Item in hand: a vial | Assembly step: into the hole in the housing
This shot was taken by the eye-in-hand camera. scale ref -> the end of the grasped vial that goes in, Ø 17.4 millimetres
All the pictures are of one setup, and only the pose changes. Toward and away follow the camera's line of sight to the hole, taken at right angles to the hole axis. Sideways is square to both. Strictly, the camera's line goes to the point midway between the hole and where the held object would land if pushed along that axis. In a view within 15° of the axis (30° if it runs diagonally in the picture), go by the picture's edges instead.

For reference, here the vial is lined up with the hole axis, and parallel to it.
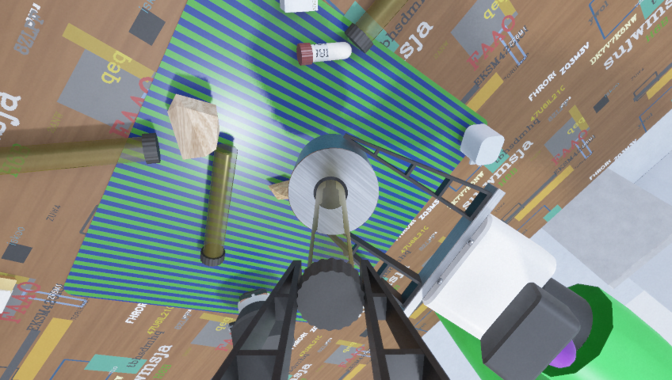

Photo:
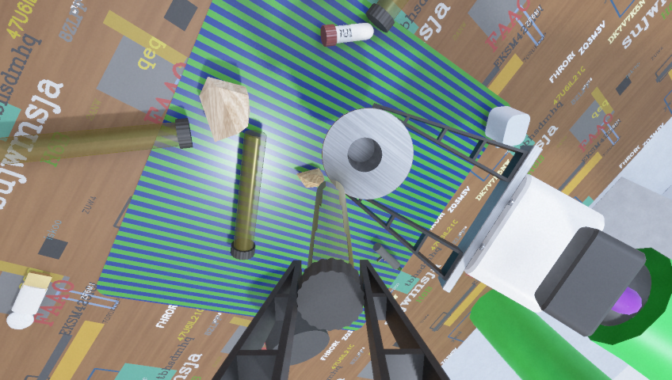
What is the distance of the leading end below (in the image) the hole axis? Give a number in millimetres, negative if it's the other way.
22.9
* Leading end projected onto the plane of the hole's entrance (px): x=330, y=192
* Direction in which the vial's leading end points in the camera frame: [-0.01, -0.29, 0.96]

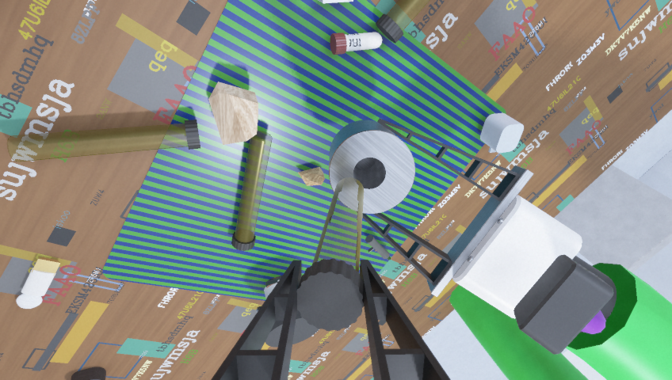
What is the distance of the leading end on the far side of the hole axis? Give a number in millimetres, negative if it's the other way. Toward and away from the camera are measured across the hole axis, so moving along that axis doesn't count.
2.8
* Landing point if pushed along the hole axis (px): x=348, y=183
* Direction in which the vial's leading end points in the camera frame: [0.09, -0.30, 0.95]

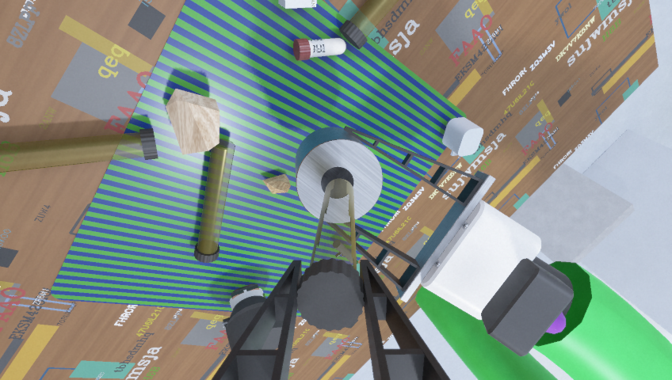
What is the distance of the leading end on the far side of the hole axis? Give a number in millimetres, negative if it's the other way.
2.3
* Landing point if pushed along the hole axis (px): x=337, y=186
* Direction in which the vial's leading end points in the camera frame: [0.03, -0.30, 0.95]

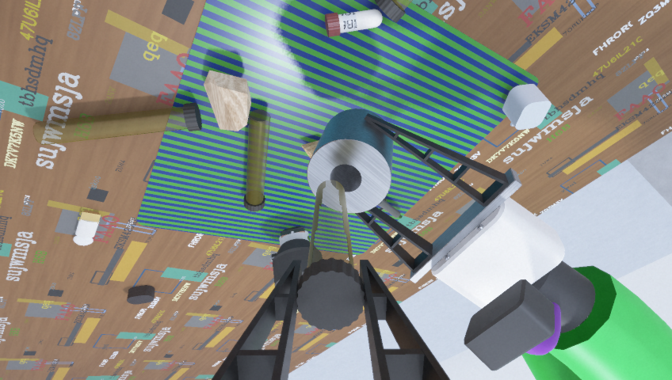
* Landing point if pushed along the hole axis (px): x=336, y=176
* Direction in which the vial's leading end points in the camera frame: [-0.01, -0.29, 0.96]

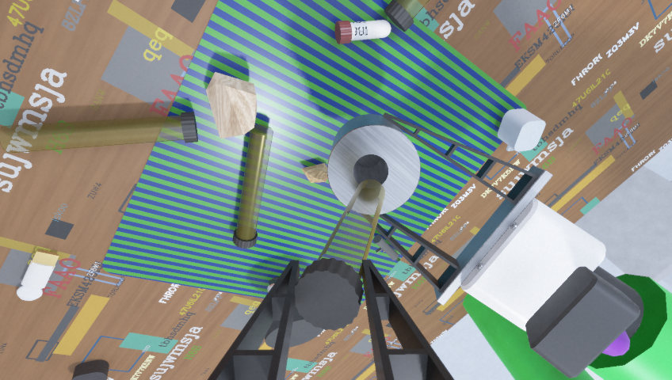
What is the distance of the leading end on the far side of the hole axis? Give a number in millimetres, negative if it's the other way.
12.6
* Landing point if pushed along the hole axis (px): x=370, y=192
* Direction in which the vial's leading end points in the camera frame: [0.21, -0.29, 0.93]

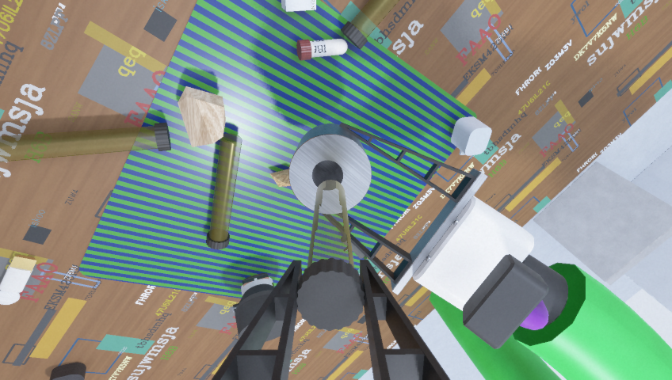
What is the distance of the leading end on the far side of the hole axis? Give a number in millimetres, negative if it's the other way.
4.4
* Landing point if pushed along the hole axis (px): x=330, y=181
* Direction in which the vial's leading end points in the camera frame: [-0.01, -0.29, 0.96]
